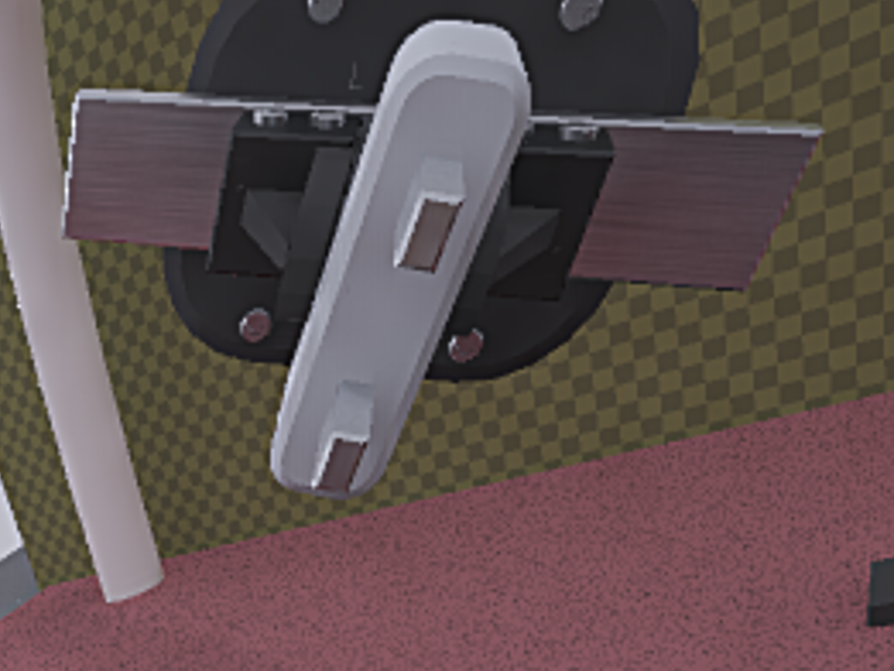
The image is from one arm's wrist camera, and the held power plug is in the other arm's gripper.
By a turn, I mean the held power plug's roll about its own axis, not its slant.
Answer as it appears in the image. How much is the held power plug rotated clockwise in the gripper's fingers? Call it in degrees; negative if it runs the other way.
5
